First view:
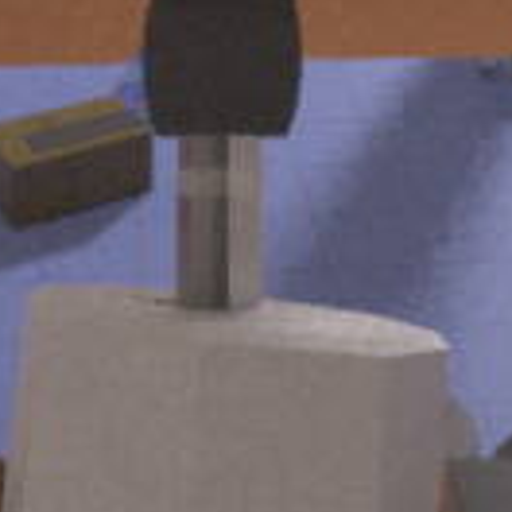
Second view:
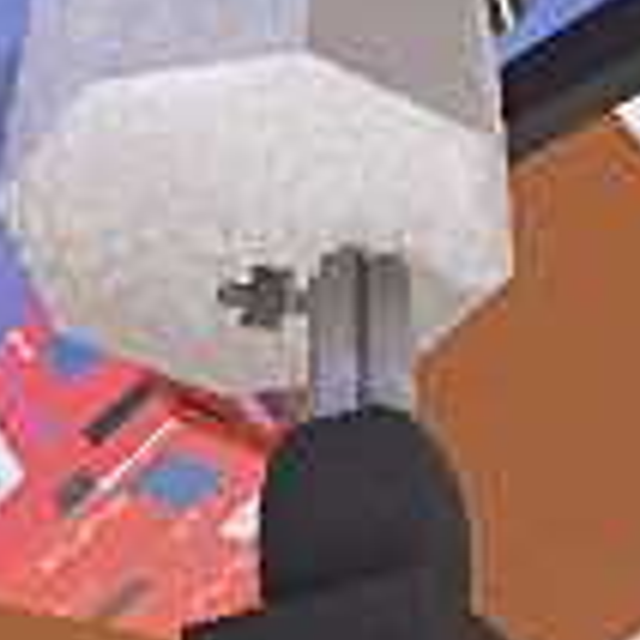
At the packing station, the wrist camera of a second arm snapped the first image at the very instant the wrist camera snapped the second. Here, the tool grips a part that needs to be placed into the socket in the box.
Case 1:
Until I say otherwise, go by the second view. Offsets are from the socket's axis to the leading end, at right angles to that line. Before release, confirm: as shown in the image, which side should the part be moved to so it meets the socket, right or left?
Left
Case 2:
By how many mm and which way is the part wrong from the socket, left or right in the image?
7.1 mm right
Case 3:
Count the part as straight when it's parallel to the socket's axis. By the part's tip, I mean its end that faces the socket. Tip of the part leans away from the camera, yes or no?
No
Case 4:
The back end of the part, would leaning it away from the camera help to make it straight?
No
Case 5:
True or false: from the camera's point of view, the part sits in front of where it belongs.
True
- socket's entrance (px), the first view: (173, 302)
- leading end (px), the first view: (219, 307)
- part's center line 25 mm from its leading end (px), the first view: (221, 27)
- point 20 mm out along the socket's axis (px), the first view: (196, 90)
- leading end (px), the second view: (359, 273)
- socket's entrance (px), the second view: (267, 299)
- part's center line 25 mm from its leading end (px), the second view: (364, 581)
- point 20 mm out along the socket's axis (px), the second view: (256, 523)
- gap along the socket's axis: 0.5 mm
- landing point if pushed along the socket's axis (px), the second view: (359, 267)
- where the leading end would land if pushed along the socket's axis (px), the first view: (218, 313)
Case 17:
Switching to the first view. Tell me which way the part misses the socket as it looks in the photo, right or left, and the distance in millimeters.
Right, 4.2 millimeters
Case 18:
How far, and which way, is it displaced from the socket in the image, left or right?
4.2 mm right
